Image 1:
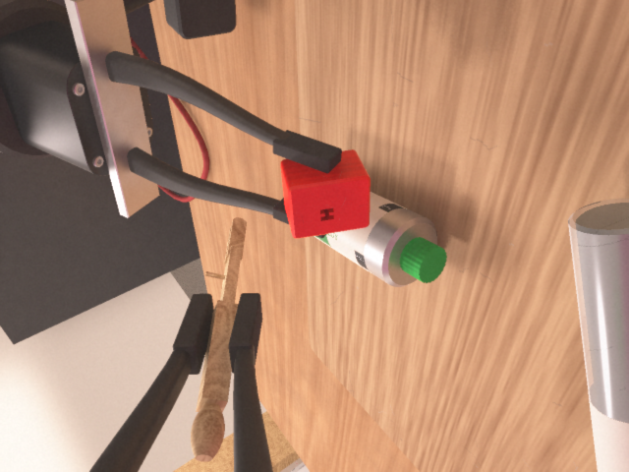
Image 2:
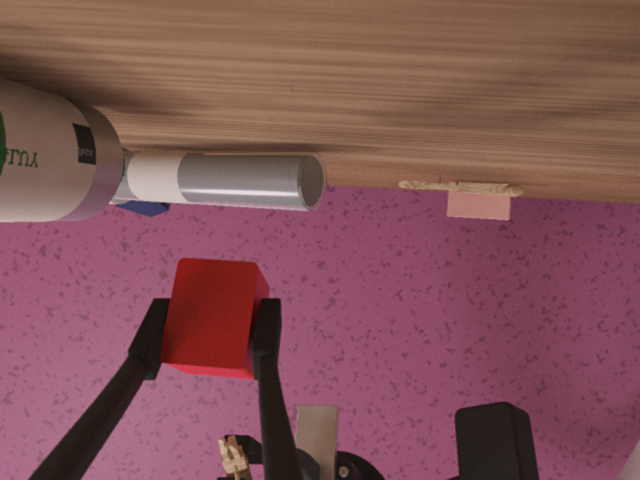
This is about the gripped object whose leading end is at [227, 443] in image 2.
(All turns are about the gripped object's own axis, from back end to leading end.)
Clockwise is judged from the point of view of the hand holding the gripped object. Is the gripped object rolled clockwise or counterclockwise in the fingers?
clockwise
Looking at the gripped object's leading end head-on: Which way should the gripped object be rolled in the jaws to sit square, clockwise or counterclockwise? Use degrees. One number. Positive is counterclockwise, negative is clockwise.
-21
